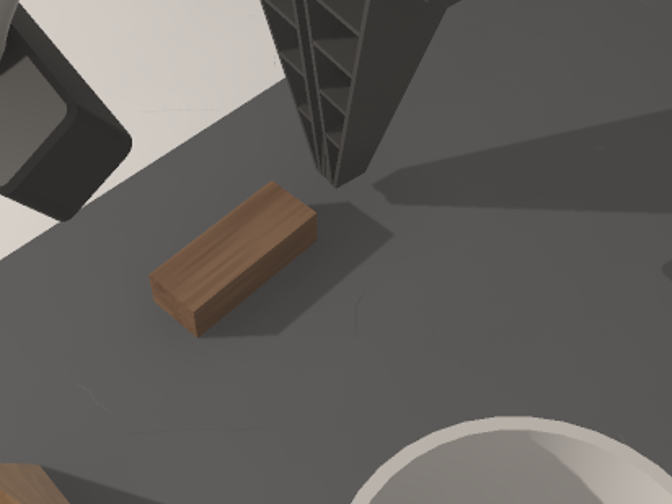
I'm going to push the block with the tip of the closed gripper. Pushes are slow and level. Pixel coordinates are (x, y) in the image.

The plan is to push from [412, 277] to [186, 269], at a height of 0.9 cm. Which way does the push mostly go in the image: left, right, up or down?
left

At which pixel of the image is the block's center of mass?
[235, 256]

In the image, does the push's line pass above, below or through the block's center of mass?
Below it

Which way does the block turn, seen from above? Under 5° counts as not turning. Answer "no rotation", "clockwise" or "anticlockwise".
clockwise
